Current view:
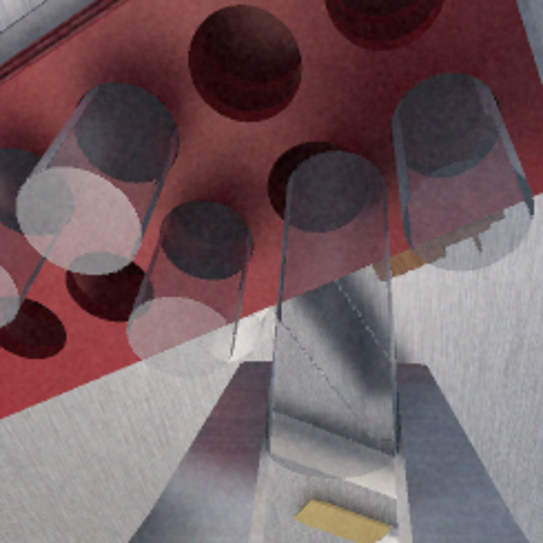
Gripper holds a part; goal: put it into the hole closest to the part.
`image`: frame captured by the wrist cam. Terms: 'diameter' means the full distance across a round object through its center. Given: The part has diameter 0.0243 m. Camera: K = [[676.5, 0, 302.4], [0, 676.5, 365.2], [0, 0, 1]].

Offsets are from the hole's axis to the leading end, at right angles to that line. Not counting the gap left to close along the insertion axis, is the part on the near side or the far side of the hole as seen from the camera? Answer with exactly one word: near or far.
near
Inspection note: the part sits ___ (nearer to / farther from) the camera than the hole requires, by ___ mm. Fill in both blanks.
Nearer to, 1.5 mm
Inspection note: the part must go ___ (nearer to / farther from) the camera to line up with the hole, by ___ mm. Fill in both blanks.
Farther from, 1.5 mm
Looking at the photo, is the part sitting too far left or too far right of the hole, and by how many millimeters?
Too far right, 4.8 mm
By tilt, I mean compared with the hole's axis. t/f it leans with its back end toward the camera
false
